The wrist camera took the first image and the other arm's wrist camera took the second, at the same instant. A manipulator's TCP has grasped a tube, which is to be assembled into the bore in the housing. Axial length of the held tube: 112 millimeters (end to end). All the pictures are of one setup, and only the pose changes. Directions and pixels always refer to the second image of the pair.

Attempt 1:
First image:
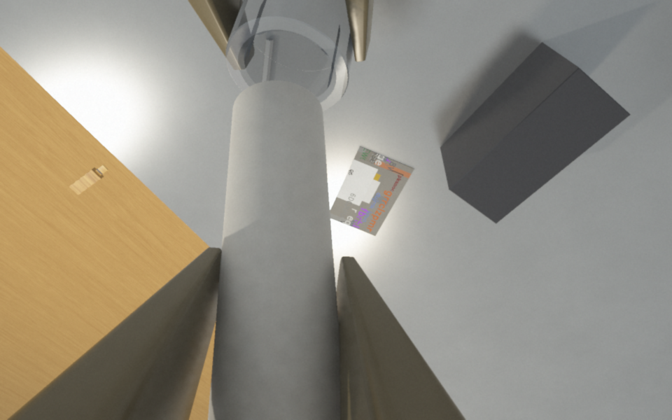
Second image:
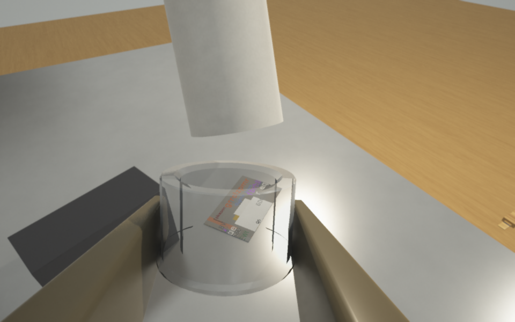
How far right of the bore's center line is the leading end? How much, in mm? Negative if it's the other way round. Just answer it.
2.3

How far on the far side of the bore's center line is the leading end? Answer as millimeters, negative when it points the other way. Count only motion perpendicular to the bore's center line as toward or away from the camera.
5.4

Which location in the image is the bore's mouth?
[229, 173]

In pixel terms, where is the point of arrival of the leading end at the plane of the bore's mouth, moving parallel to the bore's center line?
[236, 170]

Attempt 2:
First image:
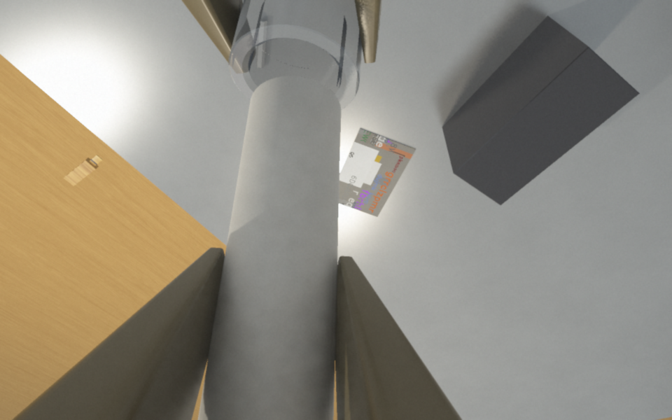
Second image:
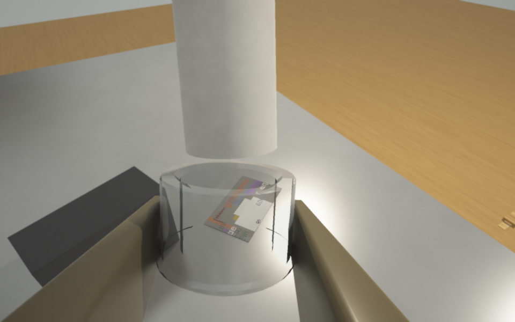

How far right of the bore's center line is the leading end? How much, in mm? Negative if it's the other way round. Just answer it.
0.7

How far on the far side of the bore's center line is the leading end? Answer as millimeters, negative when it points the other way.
6.7

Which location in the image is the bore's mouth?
[229, 173]

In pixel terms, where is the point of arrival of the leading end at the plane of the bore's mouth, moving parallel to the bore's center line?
[231, 169]
